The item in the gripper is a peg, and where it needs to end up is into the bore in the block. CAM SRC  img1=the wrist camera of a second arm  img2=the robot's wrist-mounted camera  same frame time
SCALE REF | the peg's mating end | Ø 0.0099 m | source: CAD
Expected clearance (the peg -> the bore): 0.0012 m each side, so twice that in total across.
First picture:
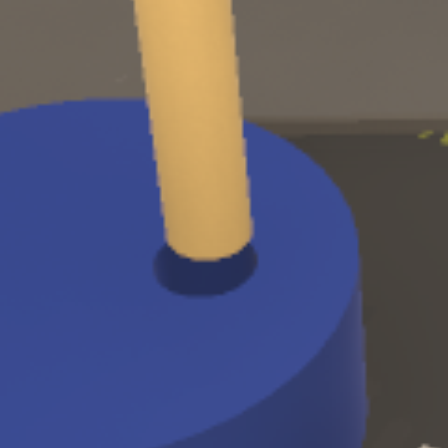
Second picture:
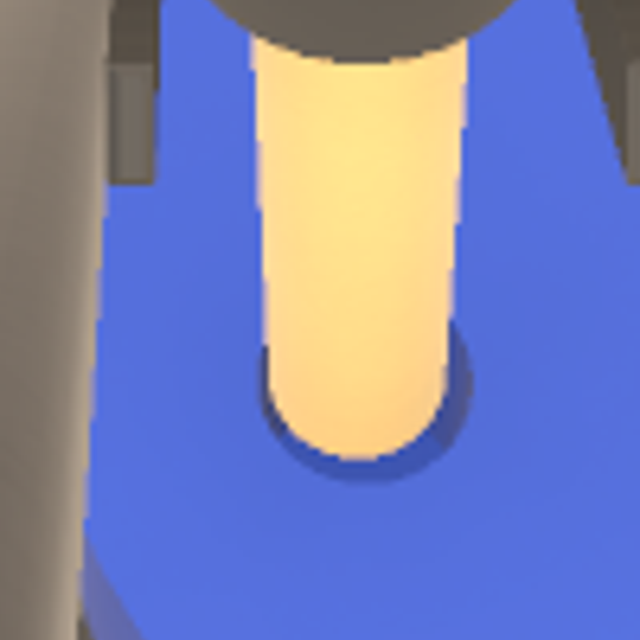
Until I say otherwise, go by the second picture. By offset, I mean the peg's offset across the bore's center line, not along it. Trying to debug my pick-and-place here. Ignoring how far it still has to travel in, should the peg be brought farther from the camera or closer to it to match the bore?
Farther
